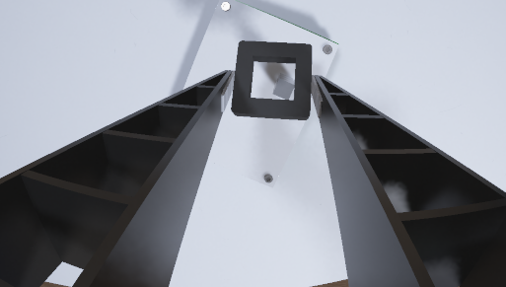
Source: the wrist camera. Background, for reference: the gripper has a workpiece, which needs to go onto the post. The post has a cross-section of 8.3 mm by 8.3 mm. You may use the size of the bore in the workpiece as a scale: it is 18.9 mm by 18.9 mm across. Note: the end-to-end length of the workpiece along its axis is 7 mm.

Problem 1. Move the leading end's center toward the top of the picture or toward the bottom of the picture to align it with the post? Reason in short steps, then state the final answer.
Leading end at (273, 82), post at (283, 89)
Gap along the axis ≈ 10.0 mm
Pushed straight on, it lands at (273, 80)
Its miss has a component of 9.4 px toward the top of the picture
Scale that way ≈ 2.06 px/mm
Offset = 9.4 / 2.06 = 4.6 mm
Answer: down
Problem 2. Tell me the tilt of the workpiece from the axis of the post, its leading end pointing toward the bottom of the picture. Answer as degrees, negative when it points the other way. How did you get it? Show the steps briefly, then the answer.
Leading end at (273, 82)
10 mm back along its center line: (272, 75)
If it were straight, that would be at (272, 85)
The difference has a component of 9.6 px toward the top of the picture
At about 2.39 px/mm, that's 9.6 / 2.39 = 4.0 mm
Its rear end leans asin(4.0 / 10) = 24° that way, so its leading end points toward the bottom of the picture
Answer: 24
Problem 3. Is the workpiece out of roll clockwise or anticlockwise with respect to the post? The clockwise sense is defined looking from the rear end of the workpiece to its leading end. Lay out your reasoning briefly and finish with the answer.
Across its leading end, its midline runs from (237, 80) to (310, 84)
Matched to the post, that would run from (240, 68) to (307, 96)
So it's rolled about 20° anticlockwise
Answer: anticlockwise
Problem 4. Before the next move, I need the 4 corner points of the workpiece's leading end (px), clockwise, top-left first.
(240, 47), (310, 50), (308, 120), (233, 116)
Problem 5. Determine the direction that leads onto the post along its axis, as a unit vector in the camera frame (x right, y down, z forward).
[0.05, -0.07, 1.00]
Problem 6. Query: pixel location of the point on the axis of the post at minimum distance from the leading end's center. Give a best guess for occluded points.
(284, 92)
